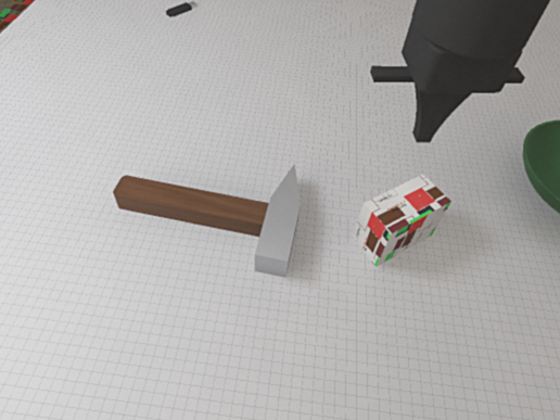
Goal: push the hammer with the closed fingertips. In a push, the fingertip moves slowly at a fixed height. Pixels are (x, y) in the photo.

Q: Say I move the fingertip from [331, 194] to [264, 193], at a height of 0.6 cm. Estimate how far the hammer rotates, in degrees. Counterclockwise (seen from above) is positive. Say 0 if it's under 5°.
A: 35
